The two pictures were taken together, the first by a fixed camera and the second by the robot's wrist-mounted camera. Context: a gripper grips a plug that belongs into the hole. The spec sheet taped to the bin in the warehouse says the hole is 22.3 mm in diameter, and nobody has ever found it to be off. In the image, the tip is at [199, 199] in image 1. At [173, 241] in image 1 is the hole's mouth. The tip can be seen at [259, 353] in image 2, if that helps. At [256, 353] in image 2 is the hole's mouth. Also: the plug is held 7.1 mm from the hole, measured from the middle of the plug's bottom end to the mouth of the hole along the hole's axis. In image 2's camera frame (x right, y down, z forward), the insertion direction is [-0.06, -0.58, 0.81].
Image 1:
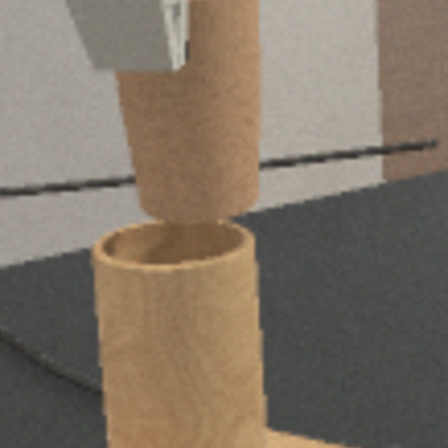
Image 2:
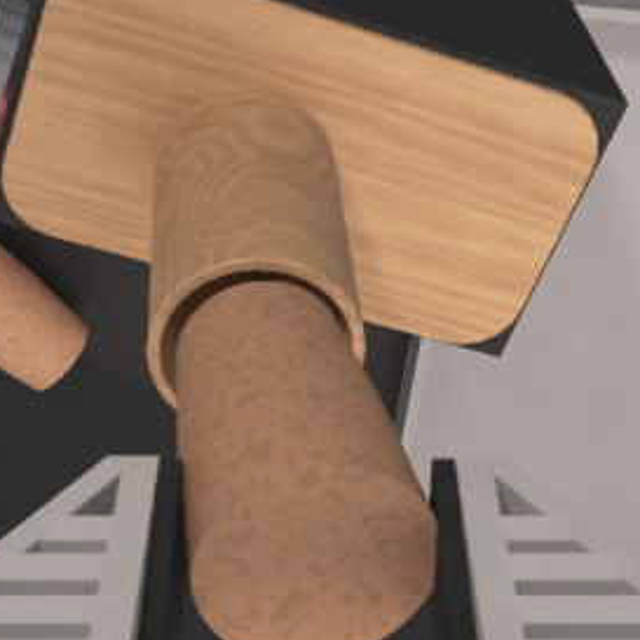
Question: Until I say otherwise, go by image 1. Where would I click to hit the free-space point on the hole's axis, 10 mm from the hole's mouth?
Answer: [168, 180]
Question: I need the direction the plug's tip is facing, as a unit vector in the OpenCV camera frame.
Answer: [0.07, 0.91, 0.40]
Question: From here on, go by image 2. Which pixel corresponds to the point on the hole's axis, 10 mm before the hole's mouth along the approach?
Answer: [259, 405]
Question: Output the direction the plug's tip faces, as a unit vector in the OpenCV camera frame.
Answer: [-0.17, -0.55, 0.81]
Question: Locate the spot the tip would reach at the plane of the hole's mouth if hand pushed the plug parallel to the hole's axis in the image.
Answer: [257, 318]
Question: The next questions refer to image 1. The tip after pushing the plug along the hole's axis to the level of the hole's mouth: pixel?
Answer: [202, 243]
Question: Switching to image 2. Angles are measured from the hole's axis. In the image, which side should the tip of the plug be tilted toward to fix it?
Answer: Right
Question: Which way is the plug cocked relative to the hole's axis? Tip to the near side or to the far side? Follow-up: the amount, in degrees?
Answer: Far side, 1 deg
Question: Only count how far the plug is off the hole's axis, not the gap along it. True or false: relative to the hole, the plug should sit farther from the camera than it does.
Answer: True
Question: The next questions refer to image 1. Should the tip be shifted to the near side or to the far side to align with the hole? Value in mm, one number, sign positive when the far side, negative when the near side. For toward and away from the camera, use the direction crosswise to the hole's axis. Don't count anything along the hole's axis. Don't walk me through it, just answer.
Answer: 1.7
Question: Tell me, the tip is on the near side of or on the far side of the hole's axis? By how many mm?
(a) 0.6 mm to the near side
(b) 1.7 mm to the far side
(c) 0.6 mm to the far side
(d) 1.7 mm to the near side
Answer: d
